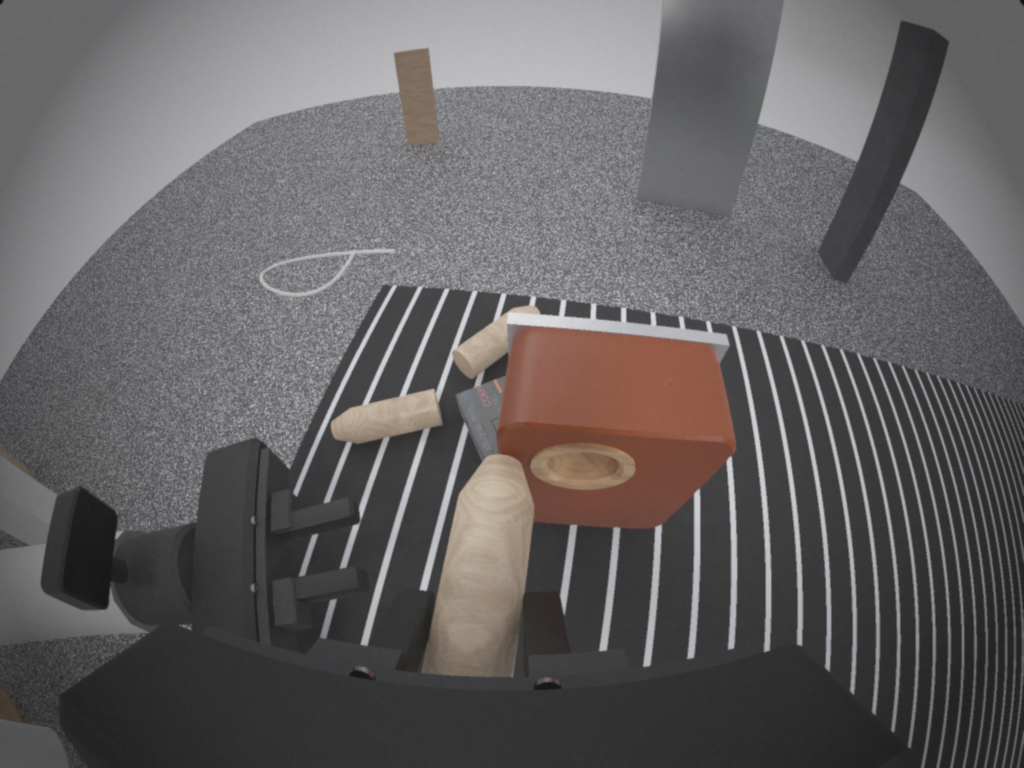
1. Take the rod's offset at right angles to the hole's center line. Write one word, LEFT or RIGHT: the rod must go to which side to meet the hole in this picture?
RIGHT
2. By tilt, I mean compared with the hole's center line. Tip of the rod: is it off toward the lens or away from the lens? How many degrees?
Away from the lens, 5.9°
